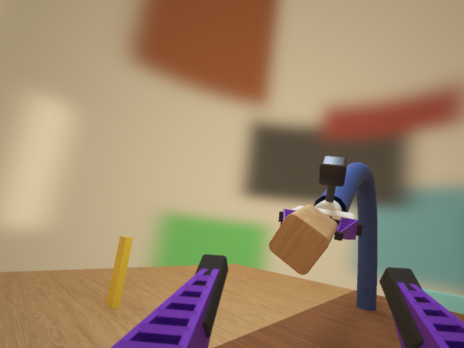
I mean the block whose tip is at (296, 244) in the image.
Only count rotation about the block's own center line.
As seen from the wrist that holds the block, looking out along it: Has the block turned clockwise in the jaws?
no

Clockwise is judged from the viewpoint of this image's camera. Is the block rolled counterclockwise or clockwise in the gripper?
clockwise

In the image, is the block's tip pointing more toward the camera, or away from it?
toward

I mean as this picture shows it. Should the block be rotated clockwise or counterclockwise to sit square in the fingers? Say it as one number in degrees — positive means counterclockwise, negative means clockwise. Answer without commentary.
28
